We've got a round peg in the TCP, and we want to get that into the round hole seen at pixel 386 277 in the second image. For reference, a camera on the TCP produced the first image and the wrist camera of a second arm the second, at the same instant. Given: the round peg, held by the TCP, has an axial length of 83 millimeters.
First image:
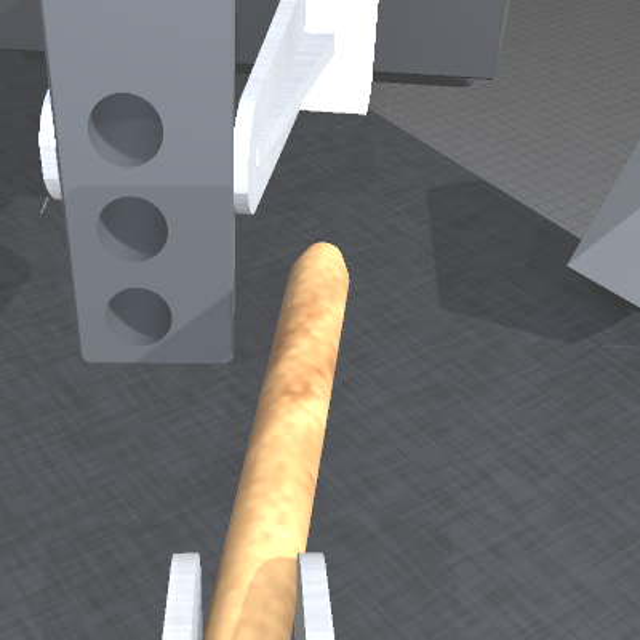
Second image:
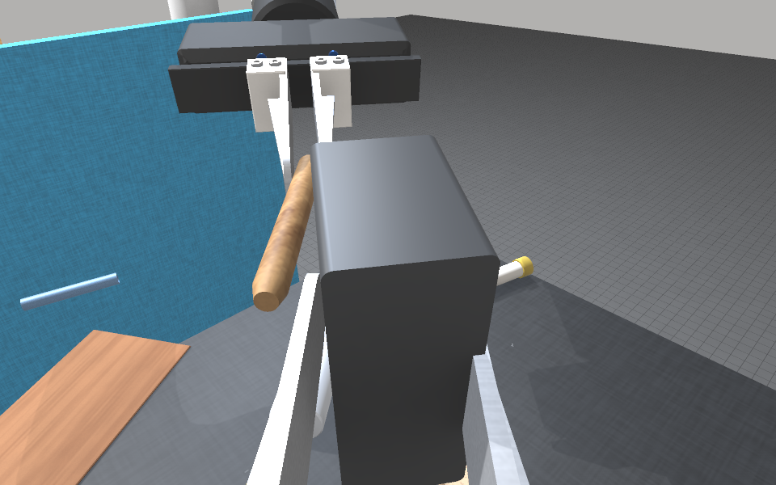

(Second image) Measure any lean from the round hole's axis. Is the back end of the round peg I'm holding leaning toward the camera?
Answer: No.
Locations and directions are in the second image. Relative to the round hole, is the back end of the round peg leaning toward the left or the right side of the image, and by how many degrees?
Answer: Toward the right side, 9.3 degrees
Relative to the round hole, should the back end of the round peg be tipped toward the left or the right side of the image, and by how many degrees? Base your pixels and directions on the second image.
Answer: Toward the left side, 9.3 degrees
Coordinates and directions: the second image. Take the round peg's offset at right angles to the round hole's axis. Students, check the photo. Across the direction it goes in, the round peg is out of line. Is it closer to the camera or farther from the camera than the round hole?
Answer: Farther
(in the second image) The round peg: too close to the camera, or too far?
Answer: Too far
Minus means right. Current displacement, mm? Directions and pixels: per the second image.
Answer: 29.8 mm
